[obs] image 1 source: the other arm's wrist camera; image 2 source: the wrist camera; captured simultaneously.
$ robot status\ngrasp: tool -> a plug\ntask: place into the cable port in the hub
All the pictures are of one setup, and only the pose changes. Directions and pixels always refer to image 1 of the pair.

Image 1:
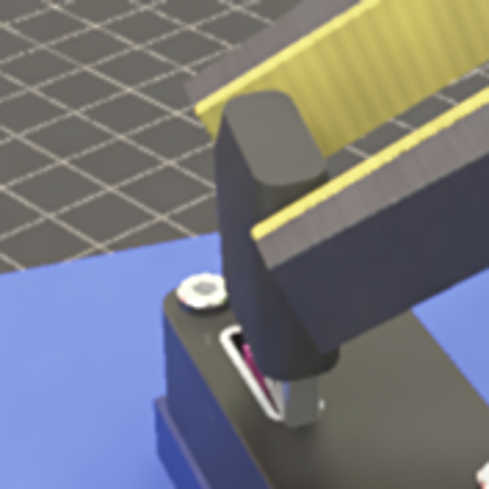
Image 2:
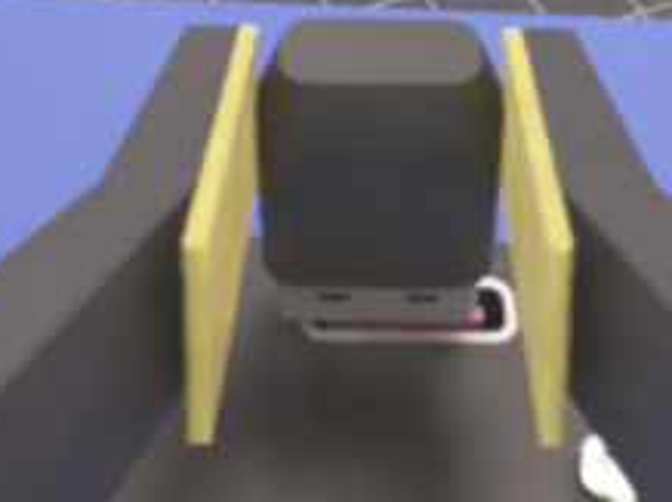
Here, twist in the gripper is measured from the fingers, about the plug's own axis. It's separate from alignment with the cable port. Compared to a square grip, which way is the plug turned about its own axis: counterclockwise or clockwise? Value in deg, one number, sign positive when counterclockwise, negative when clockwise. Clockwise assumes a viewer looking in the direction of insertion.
0
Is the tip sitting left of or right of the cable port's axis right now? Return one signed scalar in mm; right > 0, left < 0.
1.4
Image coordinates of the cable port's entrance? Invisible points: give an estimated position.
(270, 370)

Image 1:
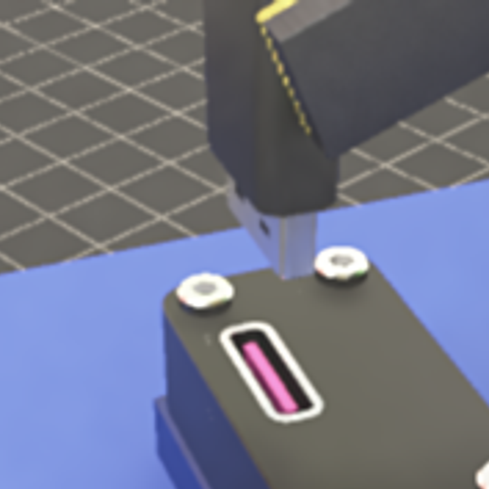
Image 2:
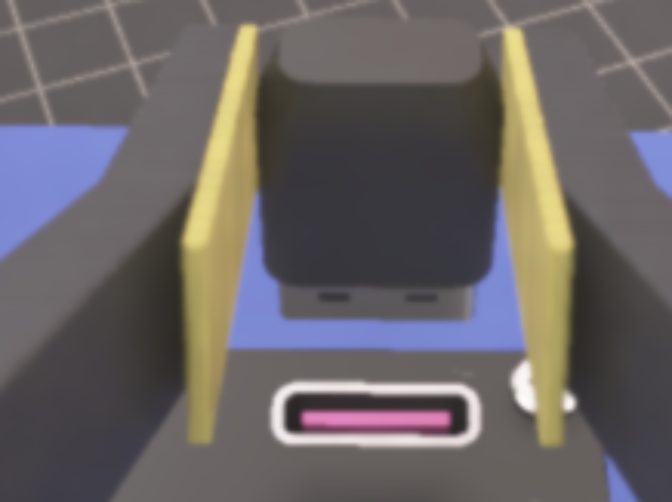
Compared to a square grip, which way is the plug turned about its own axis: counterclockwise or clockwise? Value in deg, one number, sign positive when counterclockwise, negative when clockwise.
0
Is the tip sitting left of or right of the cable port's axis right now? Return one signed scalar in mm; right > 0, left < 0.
0.0
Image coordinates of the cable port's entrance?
(270, 370)
